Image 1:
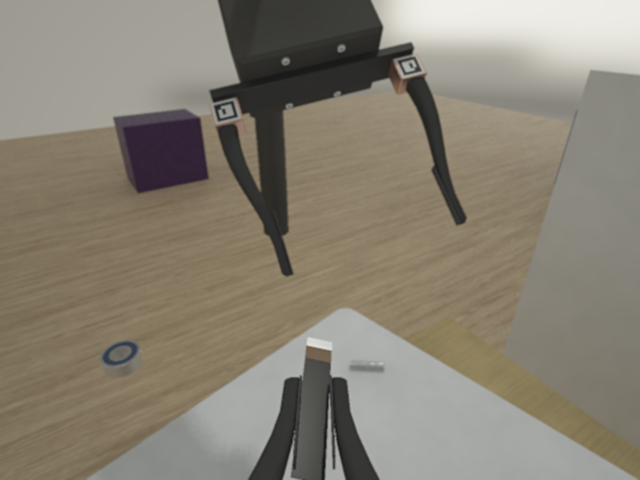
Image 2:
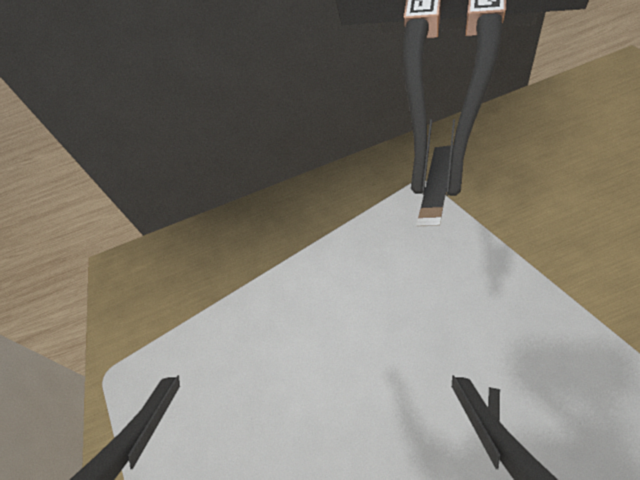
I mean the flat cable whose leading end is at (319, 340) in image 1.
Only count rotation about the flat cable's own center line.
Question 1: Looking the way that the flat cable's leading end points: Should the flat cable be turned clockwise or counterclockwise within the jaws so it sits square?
Counterclockwise
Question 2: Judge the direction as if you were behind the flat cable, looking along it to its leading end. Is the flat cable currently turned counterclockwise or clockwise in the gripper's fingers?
Clockwise
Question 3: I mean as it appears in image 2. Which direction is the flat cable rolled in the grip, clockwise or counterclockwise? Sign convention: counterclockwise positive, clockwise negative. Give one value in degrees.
13.4
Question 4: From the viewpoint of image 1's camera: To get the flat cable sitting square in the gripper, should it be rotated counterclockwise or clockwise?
Counterclockwise
